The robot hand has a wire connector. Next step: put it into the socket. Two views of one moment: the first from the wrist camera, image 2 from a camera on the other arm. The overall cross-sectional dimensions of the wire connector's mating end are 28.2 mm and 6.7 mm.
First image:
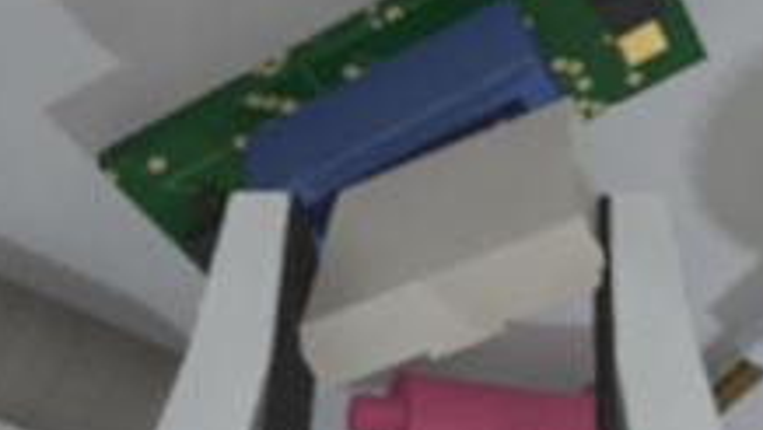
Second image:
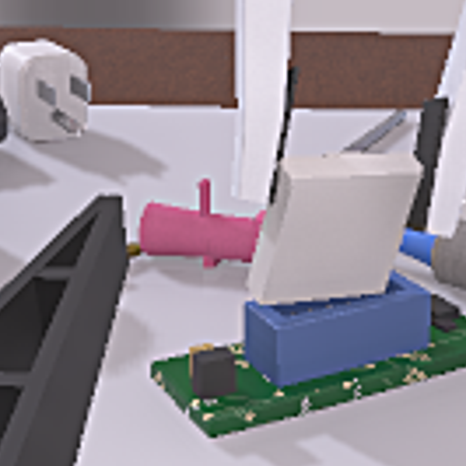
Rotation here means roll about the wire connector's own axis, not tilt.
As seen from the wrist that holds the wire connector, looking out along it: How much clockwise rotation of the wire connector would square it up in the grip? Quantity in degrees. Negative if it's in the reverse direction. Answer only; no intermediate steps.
24

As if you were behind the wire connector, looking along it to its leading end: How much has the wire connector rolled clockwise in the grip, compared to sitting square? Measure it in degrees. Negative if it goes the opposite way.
-24
